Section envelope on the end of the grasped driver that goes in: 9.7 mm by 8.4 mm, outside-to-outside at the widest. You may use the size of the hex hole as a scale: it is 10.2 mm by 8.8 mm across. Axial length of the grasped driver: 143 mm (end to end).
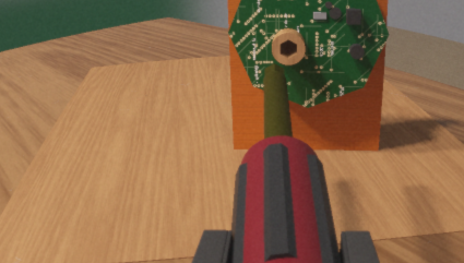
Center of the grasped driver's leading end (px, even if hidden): [274, 73]
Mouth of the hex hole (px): [288, 49]
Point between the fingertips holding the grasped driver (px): [286, 251]
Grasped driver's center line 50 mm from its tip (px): [277, 121]
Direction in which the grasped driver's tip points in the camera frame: [0.01, -0.59, 0.81]
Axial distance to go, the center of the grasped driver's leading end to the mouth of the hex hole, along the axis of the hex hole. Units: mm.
Unclear when looking along the axis: about 24 to 53 mm. A side view would settle it.
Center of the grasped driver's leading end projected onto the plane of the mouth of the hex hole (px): [276, 52]
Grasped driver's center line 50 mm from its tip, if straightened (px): [270, 109]
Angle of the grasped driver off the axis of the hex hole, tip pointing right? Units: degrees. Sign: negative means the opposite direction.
-3
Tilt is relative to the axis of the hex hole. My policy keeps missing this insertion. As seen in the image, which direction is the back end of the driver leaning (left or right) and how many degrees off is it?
Right, 3 degrees
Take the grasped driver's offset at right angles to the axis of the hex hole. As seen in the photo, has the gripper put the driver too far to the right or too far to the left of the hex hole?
It has put it too far to the left.
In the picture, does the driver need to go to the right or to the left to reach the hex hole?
It needs to go to the right.
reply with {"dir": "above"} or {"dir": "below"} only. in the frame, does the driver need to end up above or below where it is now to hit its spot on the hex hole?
{"dir": "above"}
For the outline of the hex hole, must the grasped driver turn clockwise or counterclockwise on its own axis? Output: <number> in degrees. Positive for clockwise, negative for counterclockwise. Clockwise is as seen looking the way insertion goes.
0
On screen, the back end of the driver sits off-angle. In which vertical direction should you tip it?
Up
